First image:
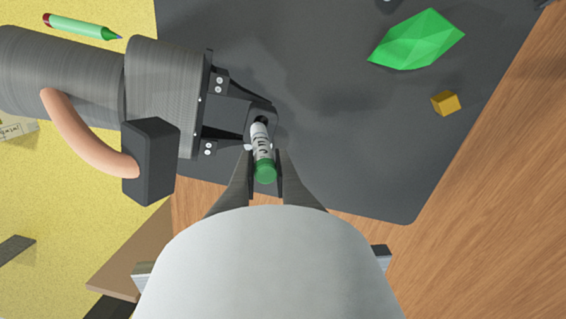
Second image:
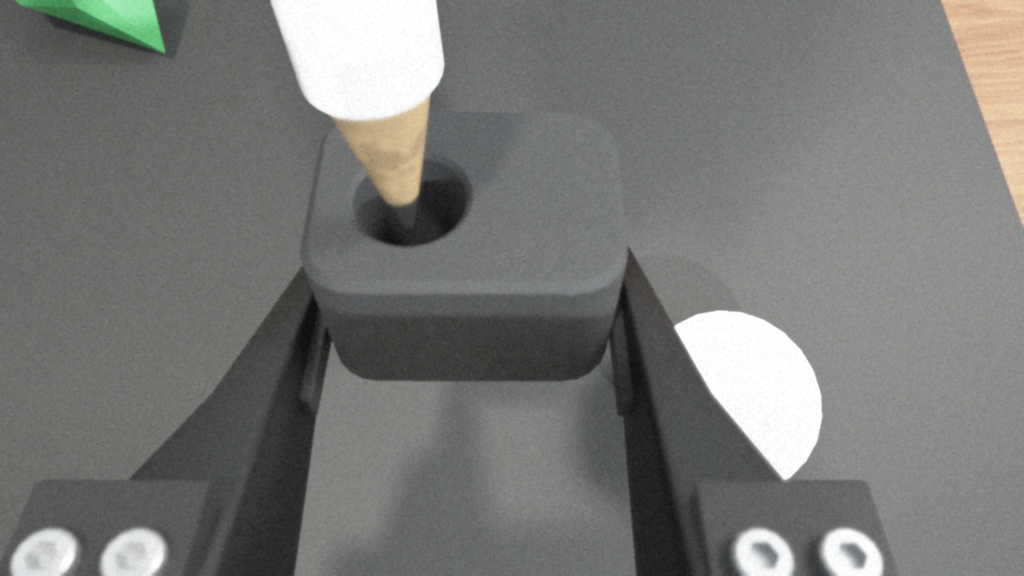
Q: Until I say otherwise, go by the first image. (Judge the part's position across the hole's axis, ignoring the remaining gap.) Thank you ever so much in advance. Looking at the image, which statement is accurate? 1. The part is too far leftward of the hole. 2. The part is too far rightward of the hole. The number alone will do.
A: 1

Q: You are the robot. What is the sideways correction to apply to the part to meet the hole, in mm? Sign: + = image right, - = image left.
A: +4.5 mm

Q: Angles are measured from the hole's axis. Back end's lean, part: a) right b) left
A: a

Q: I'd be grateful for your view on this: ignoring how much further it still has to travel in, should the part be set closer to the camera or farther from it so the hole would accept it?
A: farther

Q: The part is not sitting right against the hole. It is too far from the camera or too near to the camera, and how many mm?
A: Too near to the camera, by 1.3 mm.

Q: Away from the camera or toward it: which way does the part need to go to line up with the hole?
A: away

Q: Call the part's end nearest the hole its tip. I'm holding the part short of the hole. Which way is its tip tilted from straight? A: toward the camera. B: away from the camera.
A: B

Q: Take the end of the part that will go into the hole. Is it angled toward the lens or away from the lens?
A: Away from the lens
